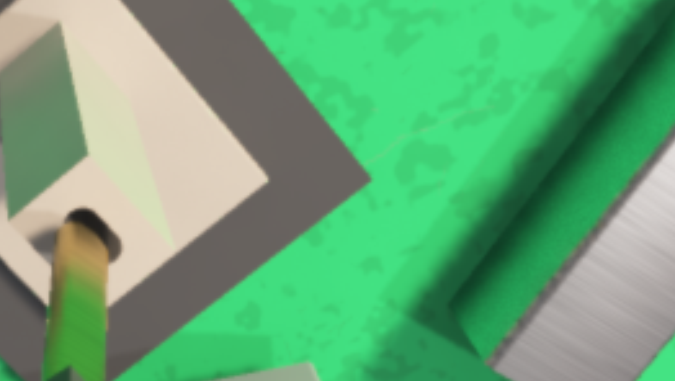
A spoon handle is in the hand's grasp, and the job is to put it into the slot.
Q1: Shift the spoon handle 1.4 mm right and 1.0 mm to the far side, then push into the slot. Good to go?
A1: Not yet. Tilt the spoon handle's rear end 6.1° right and 3.4° to the near side, pivoting on its leading end. Turn it 13.4° clockwise, as seen from its rear end. Then make that move, and guide it straight in.
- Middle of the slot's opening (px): [92, 236]
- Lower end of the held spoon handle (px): [82, 233]
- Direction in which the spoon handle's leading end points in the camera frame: [0.00, -0.55, 0.84]
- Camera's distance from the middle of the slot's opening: 22.9 cm
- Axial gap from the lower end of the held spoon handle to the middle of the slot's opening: 0.3 mm
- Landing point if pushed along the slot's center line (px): [82, 232]
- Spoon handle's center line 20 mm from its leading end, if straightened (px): [92, 290]
